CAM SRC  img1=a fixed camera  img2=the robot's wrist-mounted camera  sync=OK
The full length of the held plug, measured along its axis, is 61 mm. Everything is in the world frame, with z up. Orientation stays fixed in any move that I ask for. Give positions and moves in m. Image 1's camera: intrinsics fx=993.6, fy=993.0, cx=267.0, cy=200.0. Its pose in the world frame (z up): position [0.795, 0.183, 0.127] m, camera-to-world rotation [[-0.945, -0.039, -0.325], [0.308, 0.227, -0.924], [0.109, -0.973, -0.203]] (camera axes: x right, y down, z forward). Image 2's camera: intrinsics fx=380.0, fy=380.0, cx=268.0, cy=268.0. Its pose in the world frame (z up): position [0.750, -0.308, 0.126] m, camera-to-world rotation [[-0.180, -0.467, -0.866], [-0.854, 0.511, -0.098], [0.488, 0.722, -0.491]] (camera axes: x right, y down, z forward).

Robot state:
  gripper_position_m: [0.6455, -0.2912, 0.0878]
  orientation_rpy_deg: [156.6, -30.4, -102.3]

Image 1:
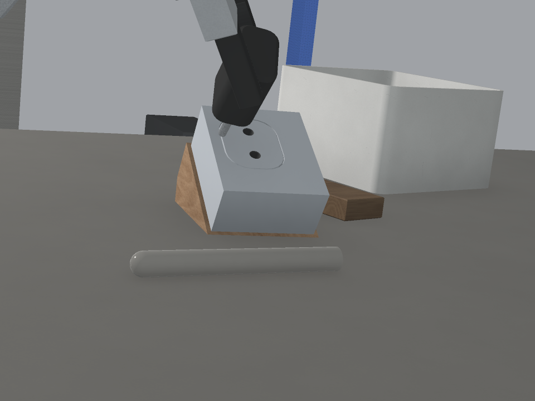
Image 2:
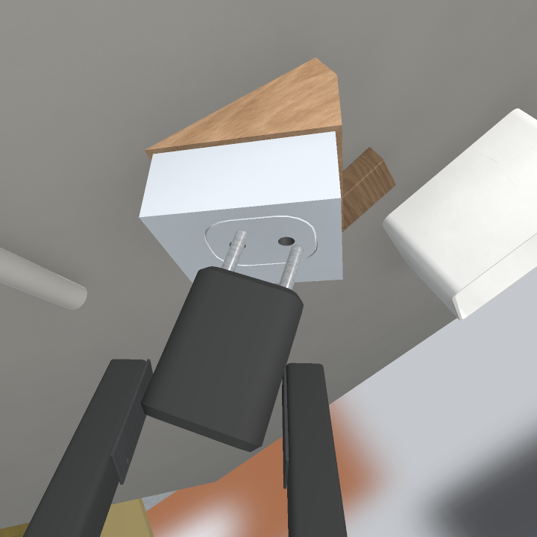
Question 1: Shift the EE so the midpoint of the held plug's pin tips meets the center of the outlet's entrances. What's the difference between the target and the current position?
[-0.0172, 0.0006, -0.0118]

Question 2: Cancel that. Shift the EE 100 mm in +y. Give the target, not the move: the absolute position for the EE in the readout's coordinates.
[0.6455, -0.1912, 0.0878]
